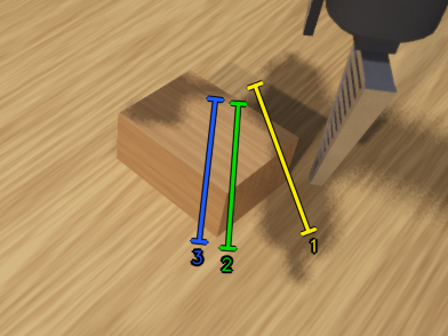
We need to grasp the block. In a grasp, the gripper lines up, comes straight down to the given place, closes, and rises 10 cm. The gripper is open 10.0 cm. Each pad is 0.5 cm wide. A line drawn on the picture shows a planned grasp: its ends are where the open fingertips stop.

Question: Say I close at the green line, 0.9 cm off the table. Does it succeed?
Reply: No
